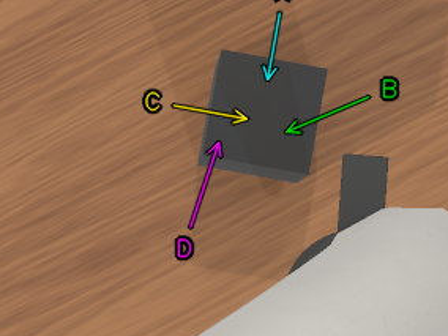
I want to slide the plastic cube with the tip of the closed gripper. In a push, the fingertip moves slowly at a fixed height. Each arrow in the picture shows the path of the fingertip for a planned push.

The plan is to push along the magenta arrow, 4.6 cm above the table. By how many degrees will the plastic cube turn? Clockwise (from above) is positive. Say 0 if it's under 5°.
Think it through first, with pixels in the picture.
The push goes from (190, 227) to (218, 142).
In the picture, it goes mostly up.
The center of mass is at (260, 118). Projected to the push's height, it's at (263, 113).
The push's line passes left of the center of mass.
Pushing up, left of the center of mass, turns it clockwise.
Answer: 15
